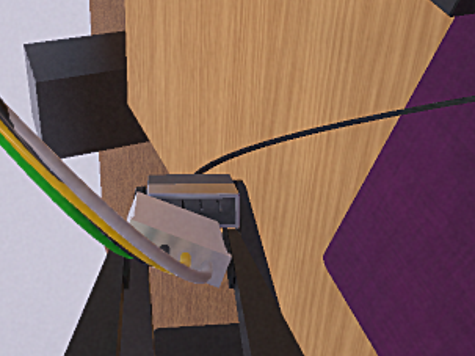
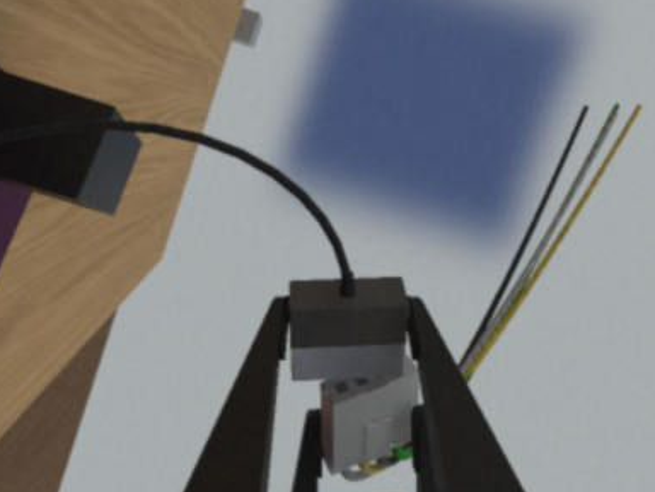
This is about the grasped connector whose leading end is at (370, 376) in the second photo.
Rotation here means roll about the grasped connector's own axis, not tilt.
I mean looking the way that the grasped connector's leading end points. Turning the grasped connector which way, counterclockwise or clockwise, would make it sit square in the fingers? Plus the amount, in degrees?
Counterclockwise, 22°
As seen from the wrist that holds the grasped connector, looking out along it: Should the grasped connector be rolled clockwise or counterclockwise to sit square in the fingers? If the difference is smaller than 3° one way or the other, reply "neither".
Counterclockwise
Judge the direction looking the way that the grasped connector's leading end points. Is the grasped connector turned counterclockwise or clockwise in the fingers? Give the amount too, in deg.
Clockwise, 22°
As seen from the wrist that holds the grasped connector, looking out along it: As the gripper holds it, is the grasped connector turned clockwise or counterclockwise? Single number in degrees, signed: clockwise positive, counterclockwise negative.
22
